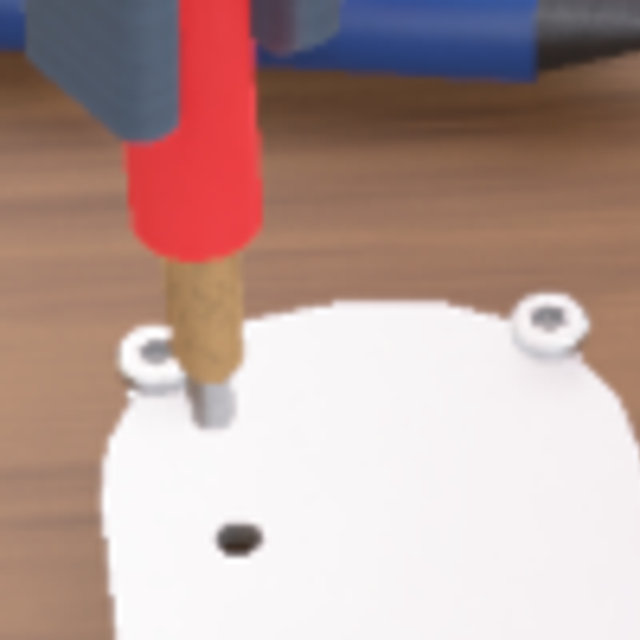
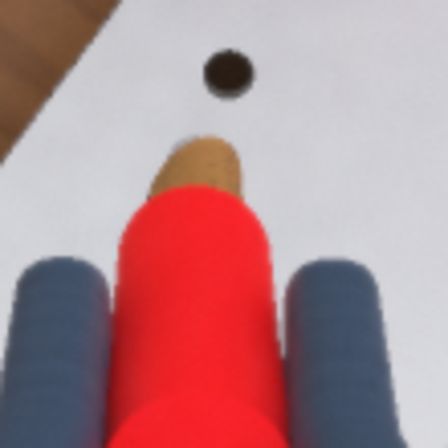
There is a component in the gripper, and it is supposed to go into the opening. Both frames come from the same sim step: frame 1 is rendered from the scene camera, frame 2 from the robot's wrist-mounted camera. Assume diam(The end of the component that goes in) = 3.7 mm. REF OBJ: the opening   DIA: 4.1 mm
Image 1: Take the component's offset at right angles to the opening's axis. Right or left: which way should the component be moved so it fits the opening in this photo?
right
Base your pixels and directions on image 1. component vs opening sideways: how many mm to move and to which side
1.4 mm, right
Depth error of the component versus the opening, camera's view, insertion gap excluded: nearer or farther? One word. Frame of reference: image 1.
nearer
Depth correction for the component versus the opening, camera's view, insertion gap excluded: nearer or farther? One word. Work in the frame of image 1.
farther
